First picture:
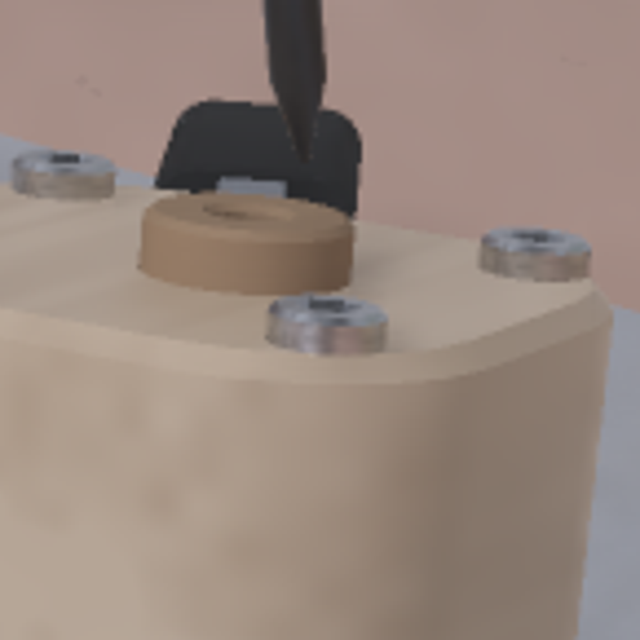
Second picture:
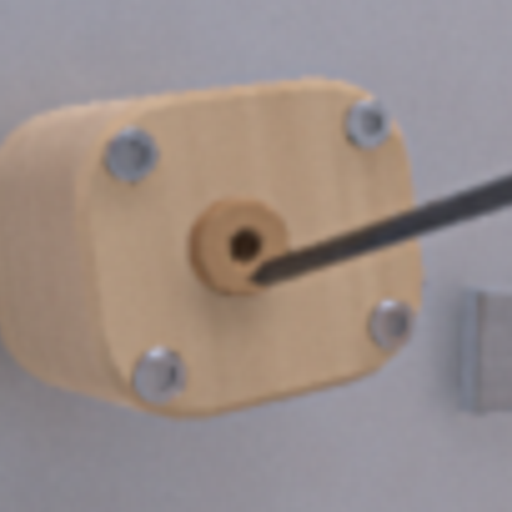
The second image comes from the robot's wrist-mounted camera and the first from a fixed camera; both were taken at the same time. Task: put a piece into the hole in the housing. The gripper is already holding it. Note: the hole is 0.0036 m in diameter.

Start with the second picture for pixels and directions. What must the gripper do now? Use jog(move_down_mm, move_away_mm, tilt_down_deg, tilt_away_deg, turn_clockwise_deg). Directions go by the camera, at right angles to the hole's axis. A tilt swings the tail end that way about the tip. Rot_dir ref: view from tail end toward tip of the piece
jog(-3.2, 0.3, 12, -2, 0)
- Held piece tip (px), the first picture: (304, 162)
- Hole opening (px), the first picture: (249, 211)
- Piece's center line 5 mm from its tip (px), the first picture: (296, 54)
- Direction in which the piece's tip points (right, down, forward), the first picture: [0.12, 0.87, 0.48]
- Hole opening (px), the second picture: (246, 247)
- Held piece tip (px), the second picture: (248, 280)
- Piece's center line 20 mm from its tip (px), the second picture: (354, 244)
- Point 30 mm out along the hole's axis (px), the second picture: (394, 255)
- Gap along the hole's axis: 2 mm
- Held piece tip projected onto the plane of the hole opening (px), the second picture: (240, 279)
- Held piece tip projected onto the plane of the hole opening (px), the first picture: (301, 206)

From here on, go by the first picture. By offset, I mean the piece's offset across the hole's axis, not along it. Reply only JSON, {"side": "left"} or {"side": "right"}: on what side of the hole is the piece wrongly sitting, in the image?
{"side": "right"}

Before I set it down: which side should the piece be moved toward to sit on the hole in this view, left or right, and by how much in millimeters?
Left, 2 millimeters

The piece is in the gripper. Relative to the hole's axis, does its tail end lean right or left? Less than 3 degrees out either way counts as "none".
Left

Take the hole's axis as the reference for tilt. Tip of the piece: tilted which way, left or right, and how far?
9° to the right
